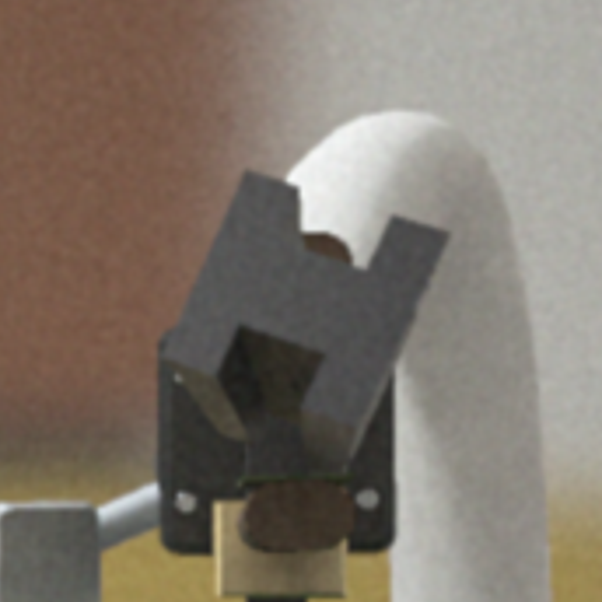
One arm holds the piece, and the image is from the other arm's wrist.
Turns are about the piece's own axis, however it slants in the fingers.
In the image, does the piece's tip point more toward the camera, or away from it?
toward
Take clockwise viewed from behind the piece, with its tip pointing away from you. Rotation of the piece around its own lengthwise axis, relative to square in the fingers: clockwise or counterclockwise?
counterclockwise
